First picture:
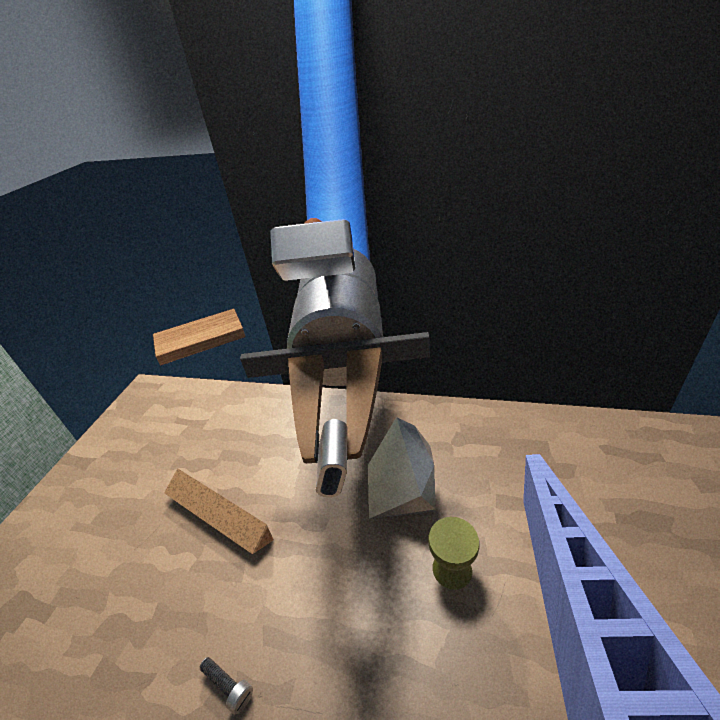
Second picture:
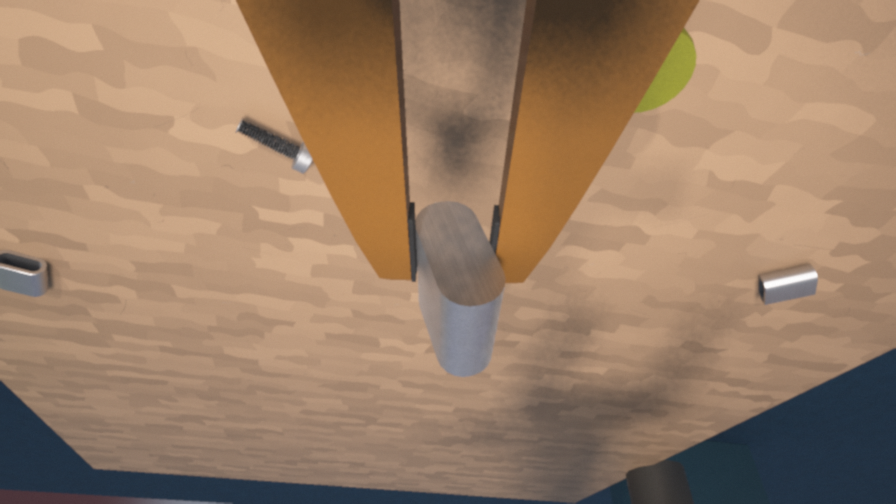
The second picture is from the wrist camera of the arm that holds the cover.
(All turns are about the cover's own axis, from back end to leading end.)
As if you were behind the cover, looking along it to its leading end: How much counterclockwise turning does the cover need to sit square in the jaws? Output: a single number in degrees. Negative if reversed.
-19
